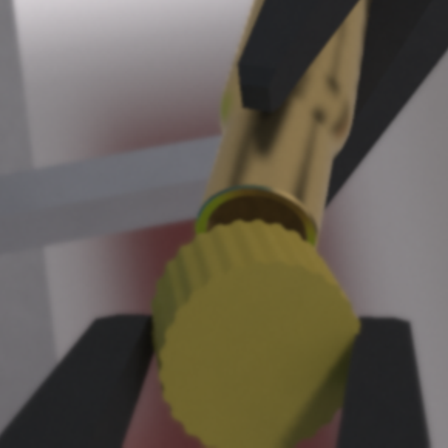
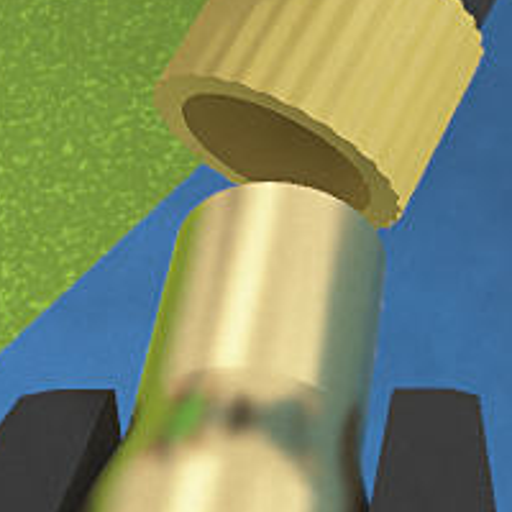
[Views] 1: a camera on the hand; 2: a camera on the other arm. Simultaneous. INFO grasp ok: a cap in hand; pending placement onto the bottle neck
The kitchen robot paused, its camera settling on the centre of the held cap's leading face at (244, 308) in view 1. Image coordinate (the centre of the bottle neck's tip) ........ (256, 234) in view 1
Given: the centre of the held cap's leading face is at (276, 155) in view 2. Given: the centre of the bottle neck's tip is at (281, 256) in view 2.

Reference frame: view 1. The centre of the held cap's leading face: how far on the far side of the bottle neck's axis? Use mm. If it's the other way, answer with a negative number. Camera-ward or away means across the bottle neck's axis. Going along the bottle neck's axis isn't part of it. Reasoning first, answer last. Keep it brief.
View 1: leading end at (244, 308), bottle neck at (256, 234)
View 2: leading end at (276, 155), bottle neck at (281, 256)
Let g be the gap along the axis, d the offset away from view 1's camera, and s the offset to the right in view 1
s ≈ 0.7 mm
In view 1 it looks 9.4 mm out along the axis: 0.68 g + 0.74 d = 9.4
In view 2 it looks 8.2 mm out along the axis: 0.72 g - 0.34 d + 0.6 s = 8.2
Solving: g = 11.7 mm, d = 1.9 mm
=> 1.9
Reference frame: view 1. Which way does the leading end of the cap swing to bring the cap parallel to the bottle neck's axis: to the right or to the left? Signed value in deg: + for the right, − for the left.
12
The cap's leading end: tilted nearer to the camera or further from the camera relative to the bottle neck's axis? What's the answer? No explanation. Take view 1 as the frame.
further
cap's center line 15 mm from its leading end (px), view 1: (261, 354)
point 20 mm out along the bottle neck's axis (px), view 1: (229, 346)
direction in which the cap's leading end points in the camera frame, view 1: [-0.30, -0.15, 0.94]
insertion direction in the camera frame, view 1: [0.02, -0.54, 0.84]
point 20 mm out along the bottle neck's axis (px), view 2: (313, 91)
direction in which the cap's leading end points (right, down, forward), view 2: [-0.39, 0.78, -0.49]
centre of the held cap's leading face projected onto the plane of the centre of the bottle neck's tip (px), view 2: (255, 255)
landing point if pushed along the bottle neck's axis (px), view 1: (259, 245)
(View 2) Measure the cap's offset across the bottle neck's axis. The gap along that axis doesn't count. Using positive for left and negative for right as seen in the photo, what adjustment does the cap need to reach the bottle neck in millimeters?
-2.0 mm
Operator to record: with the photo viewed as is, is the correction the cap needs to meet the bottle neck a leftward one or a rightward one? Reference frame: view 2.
Rightward
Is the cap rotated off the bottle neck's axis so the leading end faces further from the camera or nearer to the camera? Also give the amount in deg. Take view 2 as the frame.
further, 25°
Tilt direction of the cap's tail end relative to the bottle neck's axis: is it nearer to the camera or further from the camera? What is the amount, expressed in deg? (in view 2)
nearer, 25°
